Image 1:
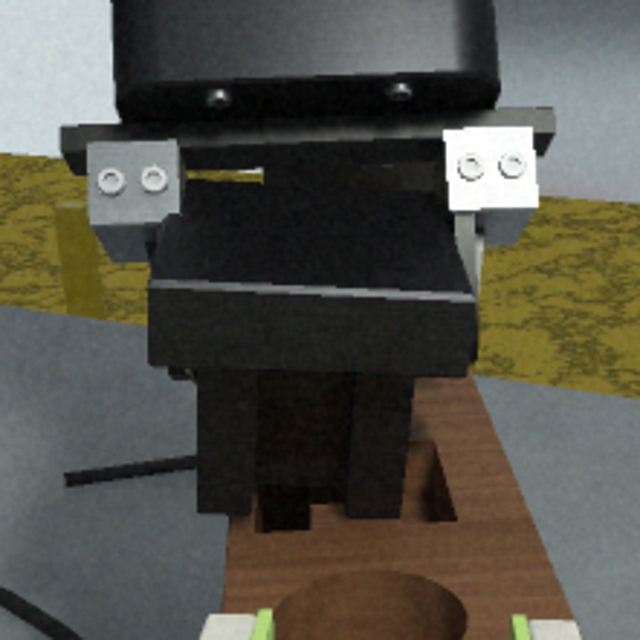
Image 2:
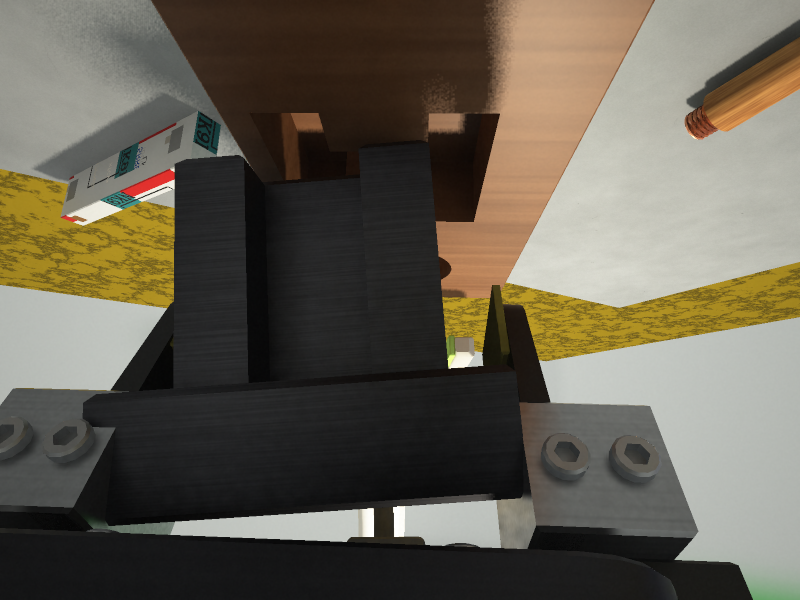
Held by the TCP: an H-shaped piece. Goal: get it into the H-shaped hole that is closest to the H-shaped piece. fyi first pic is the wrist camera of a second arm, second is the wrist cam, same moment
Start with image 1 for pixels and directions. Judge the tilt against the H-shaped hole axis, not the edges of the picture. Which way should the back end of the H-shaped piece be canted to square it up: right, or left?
It should be canted left.
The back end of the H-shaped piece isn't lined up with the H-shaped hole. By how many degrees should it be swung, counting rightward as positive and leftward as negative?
-6°
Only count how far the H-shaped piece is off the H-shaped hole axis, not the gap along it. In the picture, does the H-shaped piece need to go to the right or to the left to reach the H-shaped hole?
It needs to go to the right.
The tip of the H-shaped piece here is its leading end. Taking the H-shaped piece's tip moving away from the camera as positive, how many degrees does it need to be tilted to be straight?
-6°
